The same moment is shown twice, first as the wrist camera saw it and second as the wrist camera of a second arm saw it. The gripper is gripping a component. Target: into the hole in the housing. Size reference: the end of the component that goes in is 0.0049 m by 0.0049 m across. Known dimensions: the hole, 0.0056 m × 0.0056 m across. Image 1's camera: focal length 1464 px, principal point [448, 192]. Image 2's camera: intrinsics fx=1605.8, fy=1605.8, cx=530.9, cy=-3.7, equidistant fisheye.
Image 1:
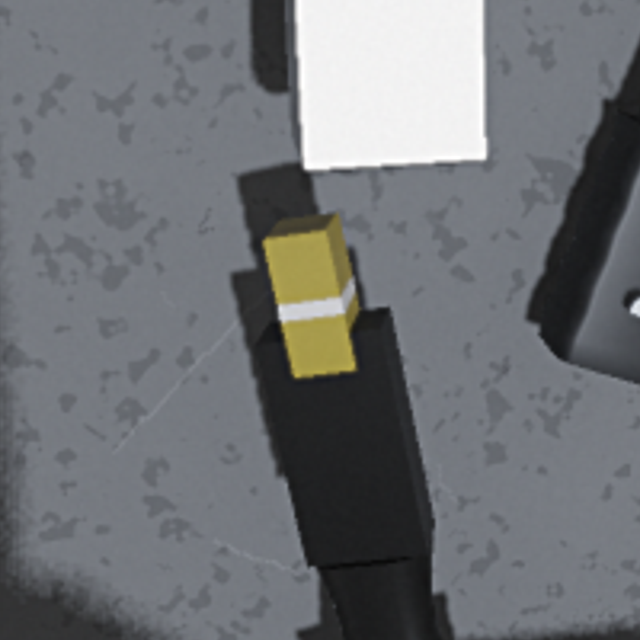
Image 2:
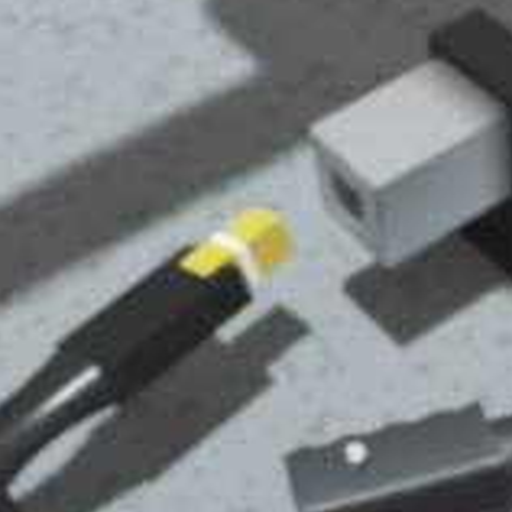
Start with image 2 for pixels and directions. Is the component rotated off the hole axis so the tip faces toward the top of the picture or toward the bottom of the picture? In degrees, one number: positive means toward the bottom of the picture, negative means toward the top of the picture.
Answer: -8

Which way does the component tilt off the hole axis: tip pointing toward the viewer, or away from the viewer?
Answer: Away

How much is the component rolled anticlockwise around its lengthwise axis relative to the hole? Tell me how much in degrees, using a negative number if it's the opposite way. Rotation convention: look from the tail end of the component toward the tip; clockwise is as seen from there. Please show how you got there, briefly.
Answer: Across its tip, its midline runs from [267, 211] to [282, 246]
Matched to the hole, that would run from [271, 214] to [278, 244]
So it's rolled about 18° anticlockwise
So: 18

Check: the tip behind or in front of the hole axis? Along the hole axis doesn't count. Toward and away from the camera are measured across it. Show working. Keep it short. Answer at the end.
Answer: Image 2: tip at [274, 229], hole at [346, 199]
Image 1: tip at [301, 225], hole at [383, 151]
Let g be the gap along the axis, d the offset away from image 2's camera, and s the offset downward in image 2
s ≈ -1.0 mm
In image 2 it looks 8.6 mm out along the axis: 0.93 g + 0.36 d = 8.6
In image 1 it looks -6.4 mm across the axis (right is positive): -0.76 d + 0.65 s = -6.4
Solving: g = 6.3 mm, d = 7.6 mm
So: Behind

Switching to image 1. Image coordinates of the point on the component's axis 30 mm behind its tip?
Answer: [378, 573]

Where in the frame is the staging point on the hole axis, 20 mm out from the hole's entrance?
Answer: [392, 412]

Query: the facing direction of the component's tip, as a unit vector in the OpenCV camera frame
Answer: [-0.18, -0.95, -0.26]

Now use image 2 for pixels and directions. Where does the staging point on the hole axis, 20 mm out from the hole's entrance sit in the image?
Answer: [190, 288]

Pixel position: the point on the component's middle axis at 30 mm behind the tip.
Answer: [67, 390]

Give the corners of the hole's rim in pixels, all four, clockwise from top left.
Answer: [329, 167], [359, 194], [364, 231], [334, 203]

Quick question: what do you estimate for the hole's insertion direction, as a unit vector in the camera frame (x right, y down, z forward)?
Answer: [0.76, -0.41, 0.50]

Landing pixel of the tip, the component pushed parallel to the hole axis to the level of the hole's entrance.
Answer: [321, 203]

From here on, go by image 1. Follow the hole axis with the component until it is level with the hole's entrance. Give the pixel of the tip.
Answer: [297, 144]

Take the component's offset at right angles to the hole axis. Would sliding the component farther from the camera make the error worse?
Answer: Yes
